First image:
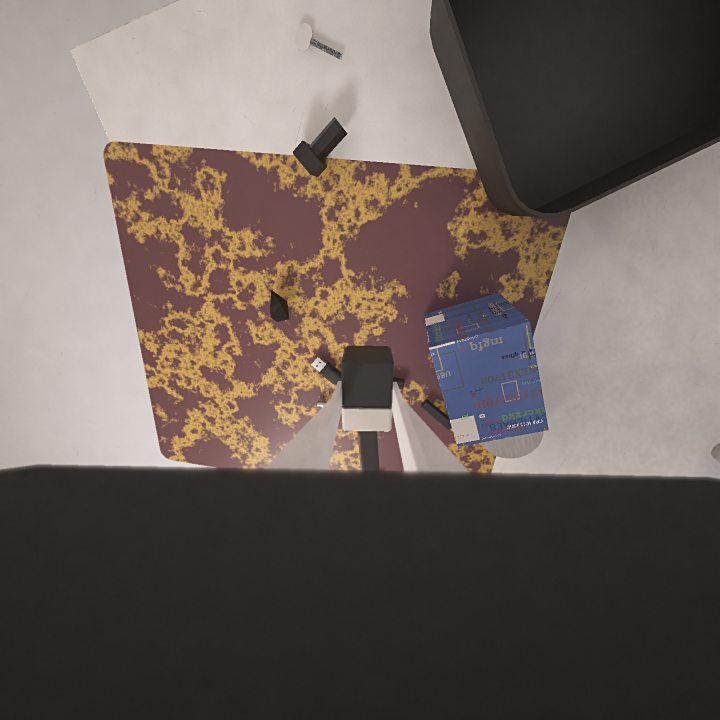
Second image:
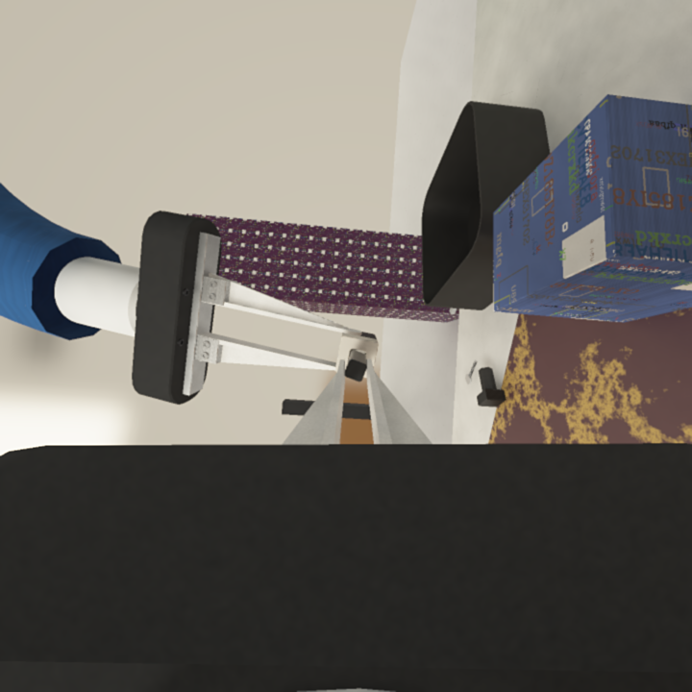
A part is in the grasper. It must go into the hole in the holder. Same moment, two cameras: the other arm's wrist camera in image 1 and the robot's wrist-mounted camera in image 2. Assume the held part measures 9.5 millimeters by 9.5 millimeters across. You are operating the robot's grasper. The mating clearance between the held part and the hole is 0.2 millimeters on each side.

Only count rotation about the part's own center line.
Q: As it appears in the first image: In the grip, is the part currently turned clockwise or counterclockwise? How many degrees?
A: Counterclockwise, 22 degrees
